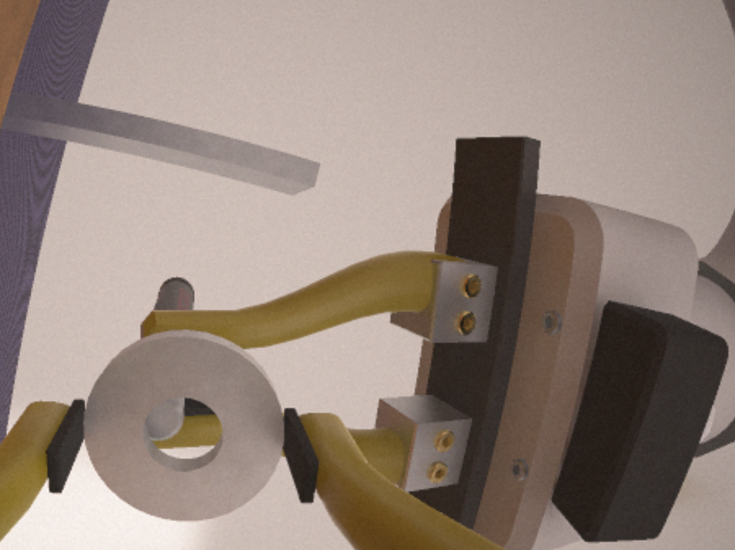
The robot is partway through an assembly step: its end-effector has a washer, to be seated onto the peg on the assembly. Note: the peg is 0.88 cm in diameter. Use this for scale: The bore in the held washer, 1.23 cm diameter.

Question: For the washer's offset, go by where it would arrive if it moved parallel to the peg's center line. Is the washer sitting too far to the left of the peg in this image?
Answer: No
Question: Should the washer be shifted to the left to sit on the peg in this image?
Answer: Yes
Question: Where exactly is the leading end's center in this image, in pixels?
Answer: [184, 424]
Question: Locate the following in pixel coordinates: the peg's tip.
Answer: [156, 418]
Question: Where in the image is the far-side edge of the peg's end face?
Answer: [154, 438]
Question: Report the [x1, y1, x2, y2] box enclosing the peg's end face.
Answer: [134, 397, 178, 438]
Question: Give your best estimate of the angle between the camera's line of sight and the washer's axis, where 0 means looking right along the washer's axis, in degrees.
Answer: 23°
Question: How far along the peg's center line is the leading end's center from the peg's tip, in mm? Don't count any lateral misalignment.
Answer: 1.4 mm
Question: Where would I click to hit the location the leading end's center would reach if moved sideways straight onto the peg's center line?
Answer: [155, 421]
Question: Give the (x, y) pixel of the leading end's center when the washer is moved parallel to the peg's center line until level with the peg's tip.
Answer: [184, 420]
